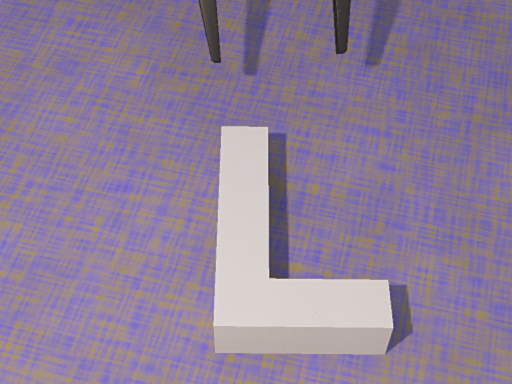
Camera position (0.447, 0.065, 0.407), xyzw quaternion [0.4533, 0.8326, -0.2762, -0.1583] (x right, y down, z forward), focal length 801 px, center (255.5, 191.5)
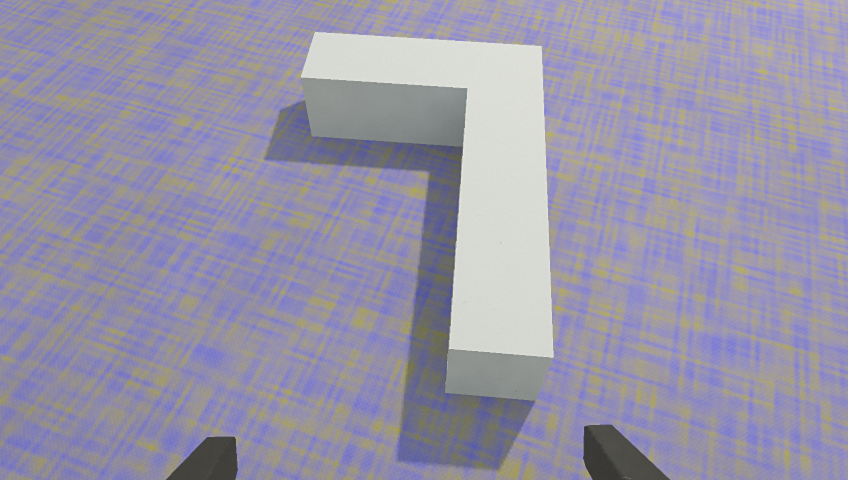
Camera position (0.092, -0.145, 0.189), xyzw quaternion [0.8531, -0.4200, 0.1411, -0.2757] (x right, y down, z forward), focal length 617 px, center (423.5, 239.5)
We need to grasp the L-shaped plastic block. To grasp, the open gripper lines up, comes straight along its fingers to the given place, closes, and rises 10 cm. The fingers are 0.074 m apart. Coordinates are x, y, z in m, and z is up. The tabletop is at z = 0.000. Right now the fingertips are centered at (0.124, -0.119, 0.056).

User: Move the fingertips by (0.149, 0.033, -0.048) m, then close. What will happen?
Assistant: A finger hits the L-shaped plastic block on the way in.

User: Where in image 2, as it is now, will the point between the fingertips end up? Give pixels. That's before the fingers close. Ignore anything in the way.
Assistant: (572, 145)

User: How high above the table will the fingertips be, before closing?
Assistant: 0.008 m

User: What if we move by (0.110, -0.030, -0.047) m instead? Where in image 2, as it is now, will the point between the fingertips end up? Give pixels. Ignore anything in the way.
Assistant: (681, 289)

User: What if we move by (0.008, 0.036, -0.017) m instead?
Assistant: (321, 361)

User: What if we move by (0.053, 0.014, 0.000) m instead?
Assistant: (496, 253)
